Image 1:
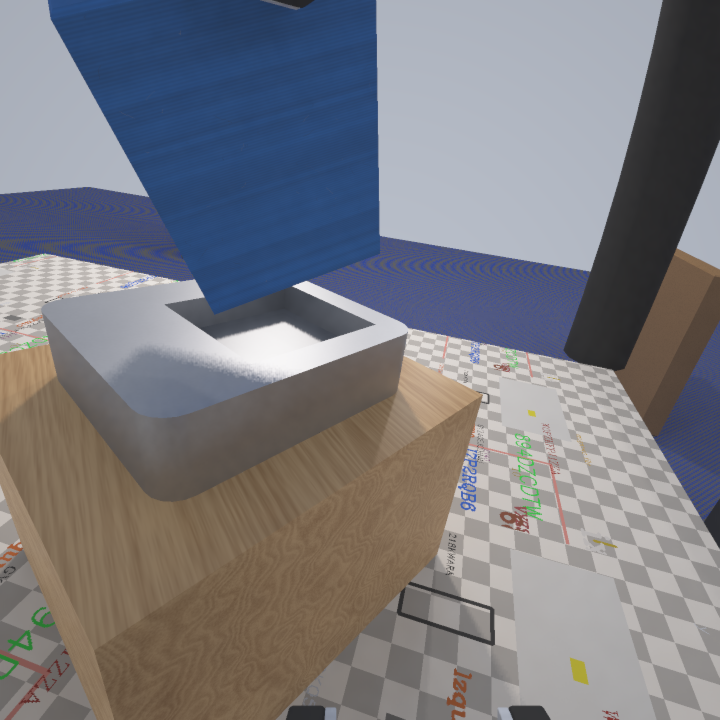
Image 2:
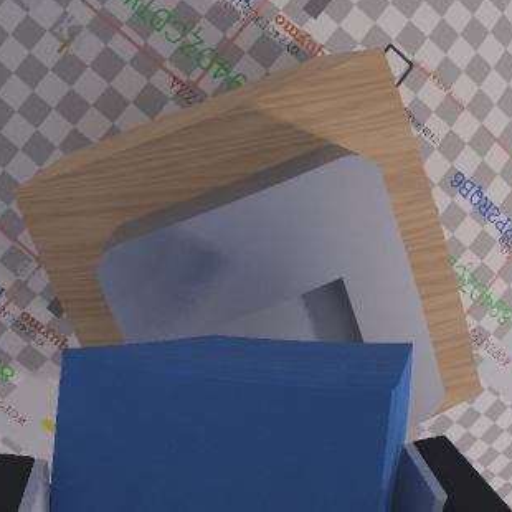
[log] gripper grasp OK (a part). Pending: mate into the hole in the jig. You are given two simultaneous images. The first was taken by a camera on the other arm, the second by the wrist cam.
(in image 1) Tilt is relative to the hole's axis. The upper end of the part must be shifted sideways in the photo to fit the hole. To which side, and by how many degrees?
Right, 14°
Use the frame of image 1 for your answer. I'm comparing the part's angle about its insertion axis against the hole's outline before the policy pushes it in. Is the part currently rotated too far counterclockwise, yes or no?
No.
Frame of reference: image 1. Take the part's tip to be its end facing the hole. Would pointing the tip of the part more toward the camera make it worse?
No
